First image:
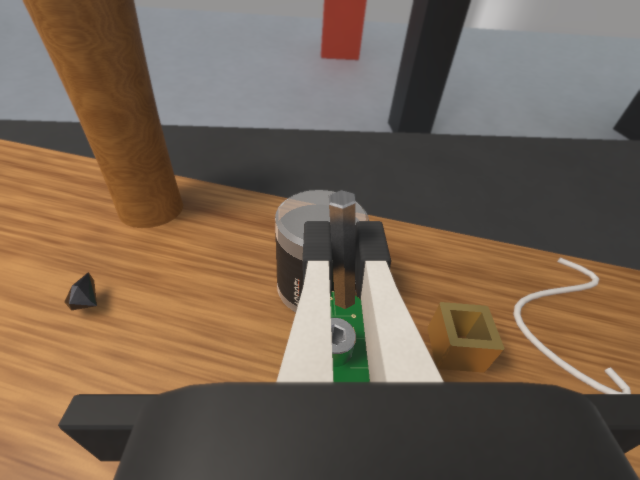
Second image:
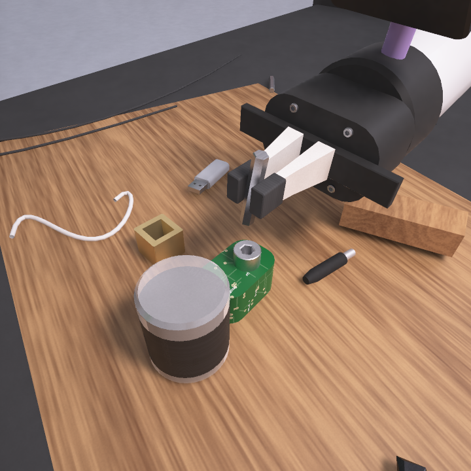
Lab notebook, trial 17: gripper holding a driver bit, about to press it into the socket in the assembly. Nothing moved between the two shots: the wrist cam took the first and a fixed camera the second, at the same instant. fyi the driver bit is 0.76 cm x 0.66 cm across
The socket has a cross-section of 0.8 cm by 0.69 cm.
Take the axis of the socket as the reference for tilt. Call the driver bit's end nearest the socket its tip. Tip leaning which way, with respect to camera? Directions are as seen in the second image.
Away from the camera.
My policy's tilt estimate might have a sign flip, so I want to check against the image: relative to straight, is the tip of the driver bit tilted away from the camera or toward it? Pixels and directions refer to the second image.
The tip is tilted away from the camera.
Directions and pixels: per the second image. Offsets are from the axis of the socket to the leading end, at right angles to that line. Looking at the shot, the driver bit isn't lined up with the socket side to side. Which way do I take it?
Right
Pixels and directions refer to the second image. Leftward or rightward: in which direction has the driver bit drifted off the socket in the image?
Leftward
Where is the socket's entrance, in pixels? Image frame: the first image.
(335, 334)
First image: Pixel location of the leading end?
(344, 300)
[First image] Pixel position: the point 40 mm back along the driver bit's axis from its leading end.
(342, 206)
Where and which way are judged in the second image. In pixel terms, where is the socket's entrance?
(247, 249)
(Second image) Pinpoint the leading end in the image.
(246, 221)
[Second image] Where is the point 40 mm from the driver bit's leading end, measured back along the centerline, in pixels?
(260, 159)
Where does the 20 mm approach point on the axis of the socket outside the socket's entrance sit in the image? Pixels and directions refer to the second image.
(248, 222)
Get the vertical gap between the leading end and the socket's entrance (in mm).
20.2 mm
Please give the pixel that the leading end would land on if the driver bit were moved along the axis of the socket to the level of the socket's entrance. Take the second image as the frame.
(245, 248)
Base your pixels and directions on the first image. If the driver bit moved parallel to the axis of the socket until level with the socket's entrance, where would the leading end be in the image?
(338, 333)
